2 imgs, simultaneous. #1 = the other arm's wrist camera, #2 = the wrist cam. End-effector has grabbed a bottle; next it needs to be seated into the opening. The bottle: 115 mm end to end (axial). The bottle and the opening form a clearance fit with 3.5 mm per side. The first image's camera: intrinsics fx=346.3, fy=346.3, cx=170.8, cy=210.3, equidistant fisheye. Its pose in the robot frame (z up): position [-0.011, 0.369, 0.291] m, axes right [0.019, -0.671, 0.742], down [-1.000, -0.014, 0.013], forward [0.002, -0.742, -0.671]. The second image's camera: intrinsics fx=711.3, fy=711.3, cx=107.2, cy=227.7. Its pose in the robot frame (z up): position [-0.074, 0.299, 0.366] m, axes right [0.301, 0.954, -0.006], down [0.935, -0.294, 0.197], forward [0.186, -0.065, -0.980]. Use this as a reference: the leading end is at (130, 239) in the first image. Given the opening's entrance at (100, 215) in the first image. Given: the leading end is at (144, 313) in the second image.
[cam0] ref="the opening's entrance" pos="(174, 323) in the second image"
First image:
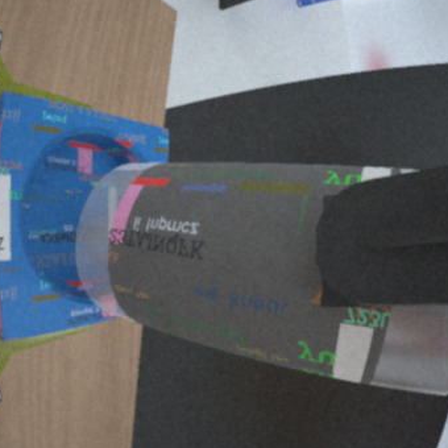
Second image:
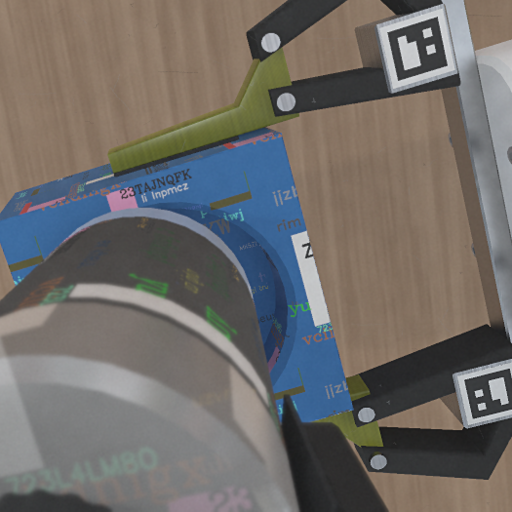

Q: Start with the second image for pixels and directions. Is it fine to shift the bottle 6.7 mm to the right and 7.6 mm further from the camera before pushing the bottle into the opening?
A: Not yet. Swing the bottle's rear end 7° to the right and 4° further from the camera, pivoting on its leading end. Then make that move, and guide it straight in.
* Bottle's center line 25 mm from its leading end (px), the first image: (192, 249)
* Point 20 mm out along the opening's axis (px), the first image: (138, 215)
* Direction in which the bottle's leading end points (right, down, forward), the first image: [-0.82, -0.08, 0.57]
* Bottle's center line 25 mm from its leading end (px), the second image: (133, 347)
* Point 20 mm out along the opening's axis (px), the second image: (181, 353)
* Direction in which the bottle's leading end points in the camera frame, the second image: [0.14, -0.17, 0.97]
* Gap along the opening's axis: 9.3 mm
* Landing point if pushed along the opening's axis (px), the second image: (142, 300)
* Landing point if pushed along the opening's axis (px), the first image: (113, 238)
